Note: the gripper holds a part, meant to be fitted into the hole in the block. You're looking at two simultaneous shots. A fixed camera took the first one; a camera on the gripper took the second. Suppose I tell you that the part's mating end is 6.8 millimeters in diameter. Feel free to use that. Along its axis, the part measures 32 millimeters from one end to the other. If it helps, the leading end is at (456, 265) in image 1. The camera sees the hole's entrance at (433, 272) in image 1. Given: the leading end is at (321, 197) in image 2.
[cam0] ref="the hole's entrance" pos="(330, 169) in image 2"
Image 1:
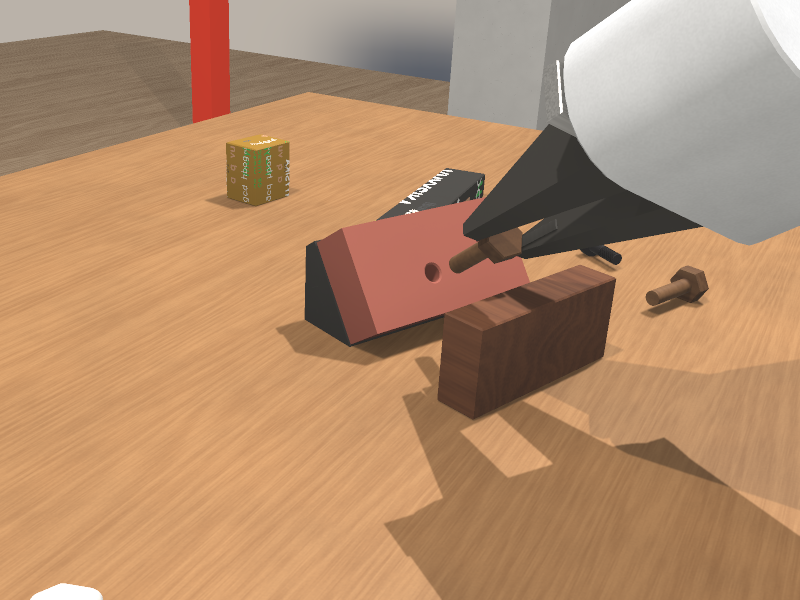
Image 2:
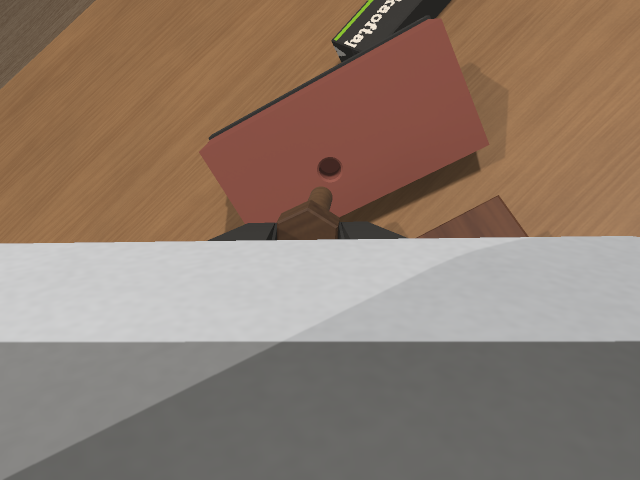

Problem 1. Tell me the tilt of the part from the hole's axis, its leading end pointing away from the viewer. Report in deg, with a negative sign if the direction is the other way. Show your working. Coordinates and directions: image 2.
Leading end at (321, 197)
30 mm back along its center line: (307, 237)
If it were straight, that would be at (320, 238)
The difference has a component of 1.1 px toward the viewer
At about 3.77 px/mm, that's 1.1 / 3.77 = 0.3 mm
Its tail end leans asin(0.3 / 30) = 1° that way, so its leading end points away from the viewer
Answer: +1
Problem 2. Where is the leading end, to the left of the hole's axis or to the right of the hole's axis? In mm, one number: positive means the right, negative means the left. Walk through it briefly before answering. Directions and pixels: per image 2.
Leading end at (321, 197), hole at (330, 169)
Gap along the axis ≈ 19.0 mm
Pushed straight in, it lands at (321, 178)
Its miss has a component of 8.6 px to the left
Scale that way ≈ 2.98 px/mm
Offset = 8.6 / 2.98 = 2.9 mm
Answer: -2.9
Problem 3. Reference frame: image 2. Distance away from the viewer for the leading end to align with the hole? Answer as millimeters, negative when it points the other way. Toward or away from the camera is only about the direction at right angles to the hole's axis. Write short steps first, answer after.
Image 2: leading end at (321, 197), hole at (330, 169)
Image 1: leading end at (456, 265), hole at (433, 272)
Let g be the gap along the axis, d the offset away from image 2's camera, and s the offset to the right in image 2
s ≈ -2.9 mm
In image 2 it looks 8.0 mm out along the axis: 0.28 g + 0.96 d + 0.03 s = 8.0
In image 1 it looks 9.3 mm out along the axis: 0.65 g - 0.42 d + 0.63 s = 9.3
Solving: g = 19.0 mm, d = 2.9 mm
Answer: -2.9
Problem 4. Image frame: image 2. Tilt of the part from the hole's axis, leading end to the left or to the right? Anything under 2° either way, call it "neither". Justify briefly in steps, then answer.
Leading end at (321, 197)
30 mm back along its center line: (307, 237)
If it were straight, that would be at (320, 238)
The difference has a component of 12.7 px to the left
At about 4.13 px/mm, that's 12.7 / 4.13 = 3.1 mm
Its tail end leans asin(3.1 / 30) = 6° that way, so its leading end points to the right
Answer: right
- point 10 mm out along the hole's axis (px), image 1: (448, 265)
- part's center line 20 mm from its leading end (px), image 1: (486, 248)
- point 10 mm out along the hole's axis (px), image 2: (330, 178)
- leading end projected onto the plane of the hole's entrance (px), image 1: (427, 278)
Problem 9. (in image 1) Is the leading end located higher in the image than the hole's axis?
no
